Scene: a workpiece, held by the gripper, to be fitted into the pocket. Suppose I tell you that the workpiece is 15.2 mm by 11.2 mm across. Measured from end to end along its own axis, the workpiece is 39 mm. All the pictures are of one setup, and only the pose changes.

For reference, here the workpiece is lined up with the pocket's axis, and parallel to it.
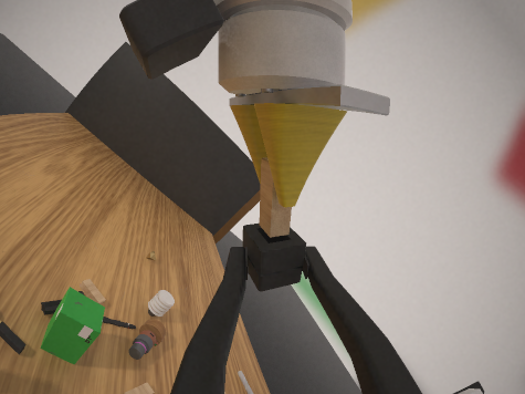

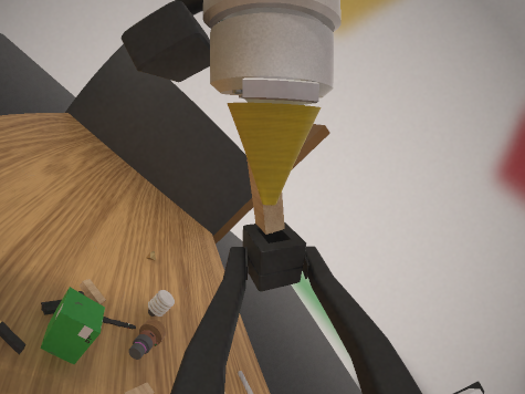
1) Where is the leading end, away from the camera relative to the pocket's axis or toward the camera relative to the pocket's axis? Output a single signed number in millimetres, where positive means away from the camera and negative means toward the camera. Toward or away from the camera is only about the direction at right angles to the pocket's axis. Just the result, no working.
3.9

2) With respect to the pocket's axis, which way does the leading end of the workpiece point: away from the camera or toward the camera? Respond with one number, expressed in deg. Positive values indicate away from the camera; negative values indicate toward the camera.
2
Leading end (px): (269, 226)
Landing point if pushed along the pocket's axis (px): (269, 230)
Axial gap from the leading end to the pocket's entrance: 2.2 mm
